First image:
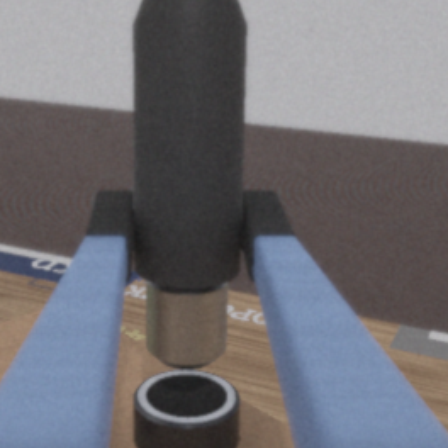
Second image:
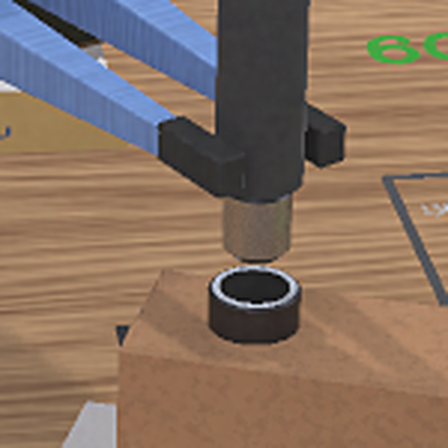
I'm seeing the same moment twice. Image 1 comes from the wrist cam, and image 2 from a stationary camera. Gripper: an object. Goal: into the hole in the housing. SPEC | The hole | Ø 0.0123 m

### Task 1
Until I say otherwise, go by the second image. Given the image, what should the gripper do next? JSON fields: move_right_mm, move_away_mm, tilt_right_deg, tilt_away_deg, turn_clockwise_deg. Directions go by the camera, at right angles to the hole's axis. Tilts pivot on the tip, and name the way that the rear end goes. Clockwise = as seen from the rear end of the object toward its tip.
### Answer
{"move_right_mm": -0.1, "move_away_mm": -0.1, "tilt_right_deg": 0, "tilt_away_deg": 0, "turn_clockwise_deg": 0}
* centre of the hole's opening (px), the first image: (186, 395)
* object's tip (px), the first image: (186, 355)
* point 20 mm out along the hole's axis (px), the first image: (187, 269)
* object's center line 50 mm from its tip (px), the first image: (190, 13)
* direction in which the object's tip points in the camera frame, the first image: [0.00, 0.97, 0.24]
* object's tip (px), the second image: (256, 252)
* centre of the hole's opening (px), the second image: (254, 286)
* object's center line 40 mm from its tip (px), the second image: (262, 37)
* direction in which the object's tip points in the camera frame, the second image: [-0.03, 0.95, 0.31]
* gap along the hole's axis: 6.4 mm
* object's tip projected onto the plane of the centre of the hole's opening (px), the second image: (255, 286)
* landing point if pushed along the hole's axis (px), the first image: (185, 395)
